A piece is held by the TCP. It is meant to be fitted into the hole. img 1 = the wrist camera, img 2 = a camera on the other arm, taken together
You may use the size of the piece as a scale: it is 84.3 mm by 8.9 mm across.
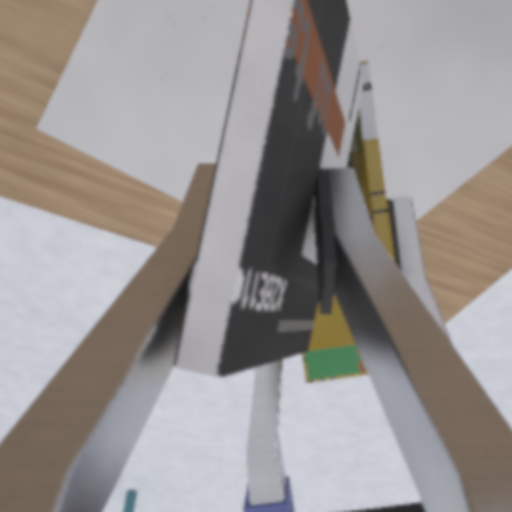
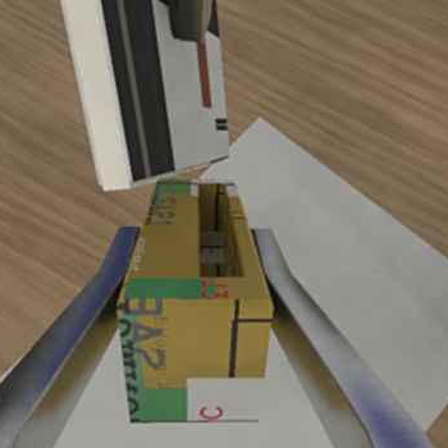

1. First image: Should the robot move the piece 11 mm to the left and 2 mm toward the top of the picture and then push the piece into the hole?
No. That move goes the wrong way. Swing the piece's back end 9° to the right and 9° toward the bottom of the picture, pivoting on its leading end. Roll it 19° anticlockwise, as seen from its back end. Move the piece 11 mm to the right and 2 mm toward the top of the picture. Then push it straight in.

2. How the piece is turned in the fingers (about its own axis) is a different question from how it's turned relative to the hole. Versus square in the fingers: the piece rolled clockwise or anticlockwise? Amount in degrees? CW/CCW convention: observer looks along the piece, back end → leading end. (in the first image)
10° clockwise
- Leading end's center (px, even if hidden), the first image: (322, 215)
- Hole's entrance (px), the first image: (354, 211)
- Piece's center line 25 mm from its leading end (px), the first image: (309, 199)
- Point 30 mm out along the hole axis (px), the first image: (361, 209)
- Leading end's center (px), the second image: (182, 170)
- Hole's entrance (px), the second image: (215, 216)
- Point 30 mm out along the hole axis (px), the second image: (218, 121)
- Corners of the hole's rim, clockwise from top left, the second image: (198, 181), (225, 182), (245, 276), (199, 275)
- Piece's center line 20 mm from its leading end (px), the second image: (173, 101)
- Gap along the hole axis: 15 mm
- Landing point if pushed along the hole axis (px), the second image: (183, 216)
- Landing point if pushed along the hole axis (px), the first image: (321, 216)

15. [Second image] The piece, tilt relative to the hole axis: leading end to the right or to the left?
Right

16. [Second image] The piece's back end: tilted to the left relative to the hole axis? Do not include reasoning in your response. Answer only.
Yes
